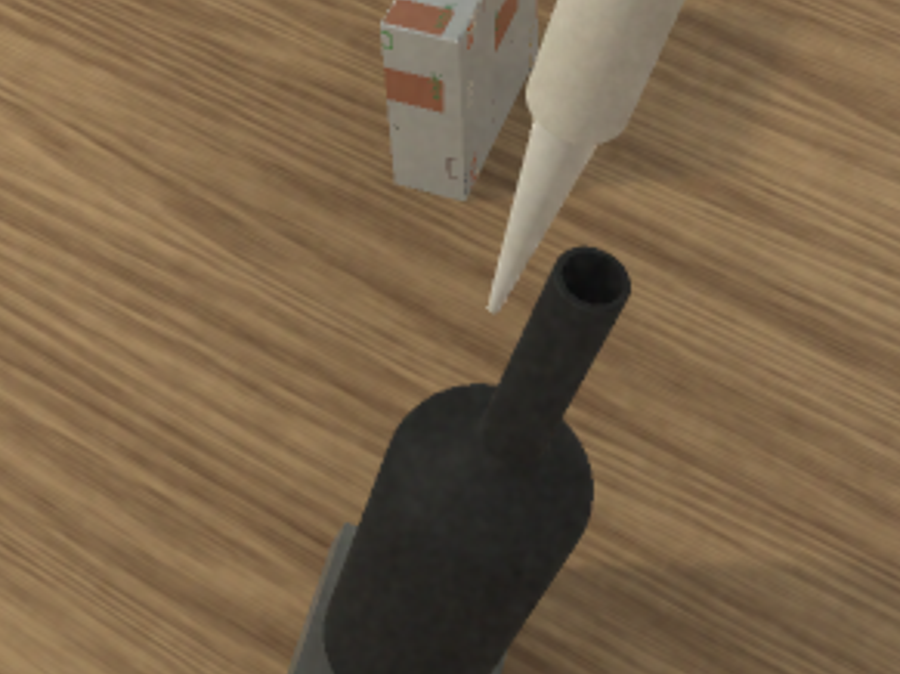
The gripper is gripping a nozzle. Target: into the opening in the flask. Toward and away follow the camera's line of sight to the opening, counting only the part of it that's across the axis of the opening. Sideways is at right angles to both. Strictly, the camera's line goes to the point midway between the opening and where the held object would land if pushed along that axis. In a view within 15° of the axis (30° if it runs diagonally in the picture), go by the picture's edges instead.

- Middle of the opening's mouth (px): x=592, y=278
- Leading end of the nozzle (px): x=493, y=308
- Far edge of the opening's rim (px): x=602, y=255
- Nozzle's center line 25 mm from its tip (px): x=531, y=214
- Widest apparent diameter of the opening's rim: 64 px
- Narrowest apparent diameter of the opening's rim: 49 px
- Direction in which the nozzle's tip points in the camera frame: [-0.20, 0.48, 0.86]
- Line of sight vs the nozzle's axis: 34 deg
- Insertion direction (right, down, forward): [-0.23, 0.52, 0.82]
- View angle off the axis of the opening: 40 deg
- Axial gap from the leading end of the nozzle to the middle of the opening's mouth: 1.2 mm
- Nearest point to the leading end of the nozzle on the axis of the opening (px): x=595, y=273
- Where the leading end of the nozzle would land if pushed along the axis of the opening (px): x=491, y=312
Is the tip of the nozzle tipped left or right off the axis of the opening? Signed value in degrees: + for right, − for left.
0
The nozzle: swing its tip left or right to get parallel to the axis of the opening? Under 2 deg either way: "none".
none
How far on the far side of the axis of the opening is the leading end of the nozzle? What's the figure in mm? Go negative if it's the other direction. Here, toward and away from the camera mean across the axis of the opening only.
-14.6
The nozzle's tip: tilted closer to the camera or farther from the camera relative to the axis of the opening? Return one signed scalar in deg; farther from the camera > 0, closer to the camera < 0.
+4
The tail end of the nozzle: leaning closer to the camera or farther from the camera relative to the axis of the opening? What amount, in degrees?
4 deg closer
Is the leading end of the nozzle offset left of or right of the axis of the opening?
Left
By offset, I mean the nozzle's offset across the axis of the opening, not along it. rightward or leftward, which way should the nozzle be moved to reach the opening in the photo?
rightward
